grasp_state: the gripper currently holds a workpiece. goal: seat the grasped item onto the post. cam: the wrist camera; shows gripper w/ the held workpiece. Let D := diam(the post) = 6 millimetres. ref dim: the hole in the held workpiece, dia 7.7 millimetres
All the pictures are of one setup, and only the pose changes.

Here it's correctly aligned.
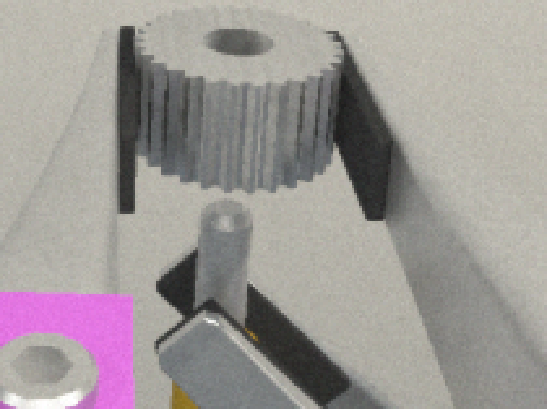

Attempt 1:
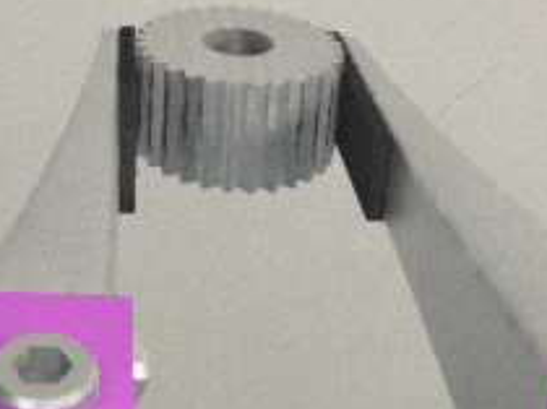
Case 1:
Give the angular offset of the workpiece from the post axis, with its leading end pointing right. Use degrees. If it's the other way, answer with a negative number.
19
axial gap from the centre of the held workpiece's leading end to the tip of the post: 29 mm

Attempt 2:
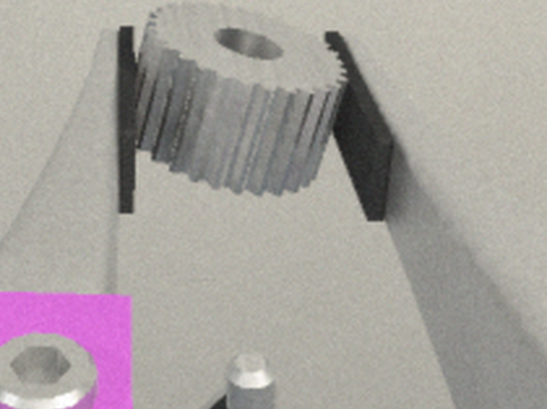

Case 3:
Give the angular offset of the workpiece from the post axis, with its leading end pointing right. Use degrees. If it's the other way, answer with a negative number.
-17
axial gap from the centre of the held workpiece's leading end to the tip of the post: 30 mm

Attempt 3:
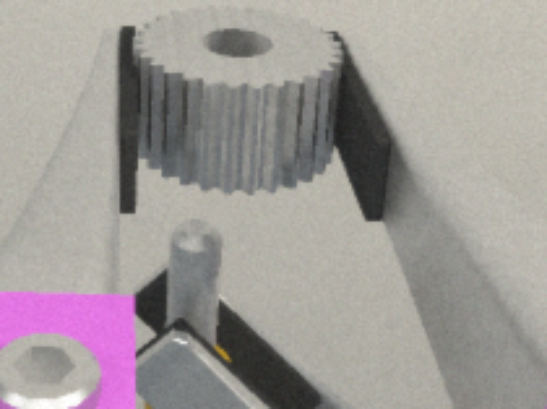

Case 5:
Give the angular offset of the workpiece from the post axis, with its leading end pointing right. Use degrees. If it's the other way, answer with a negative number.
1
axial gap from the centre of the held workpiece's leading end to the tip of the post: 11 mm
